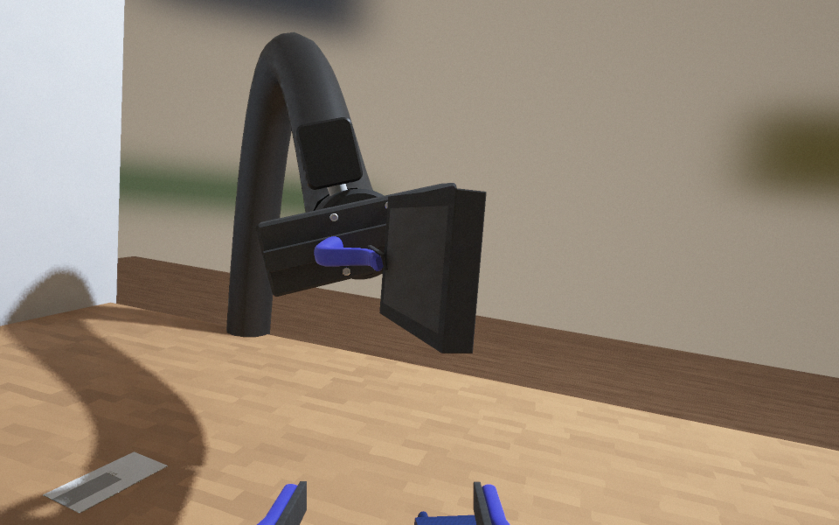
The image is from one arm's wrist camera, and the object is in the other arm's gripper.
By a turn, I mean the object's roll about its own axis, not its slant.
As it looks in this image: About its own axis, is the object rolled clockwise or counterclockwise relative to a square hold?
Clockwise
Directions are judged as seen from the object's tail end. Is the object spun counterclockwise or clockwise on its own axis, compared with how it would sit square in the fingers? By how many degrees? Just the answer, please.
Counterclockwise, 17 deg
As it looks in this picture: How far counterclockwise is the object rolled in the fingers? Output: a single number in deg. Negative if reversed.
-17
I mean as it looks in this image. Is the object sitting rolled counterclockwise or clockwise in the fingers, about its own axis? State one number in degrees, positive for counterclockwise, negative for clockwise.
-17
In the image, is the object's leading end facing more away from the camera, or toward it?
Toward
